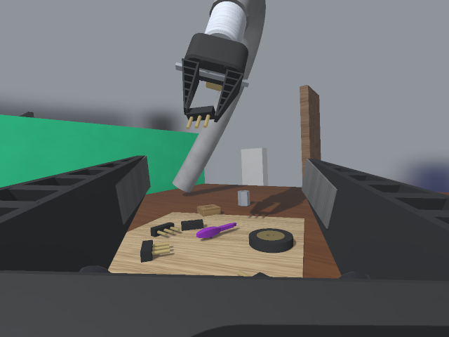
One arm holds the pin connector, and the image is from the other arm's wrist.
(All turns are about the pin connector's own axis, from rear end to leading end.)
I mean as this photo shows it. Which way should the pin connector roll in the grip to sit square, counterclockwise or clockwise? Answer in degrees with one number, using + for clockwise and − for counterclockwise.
23
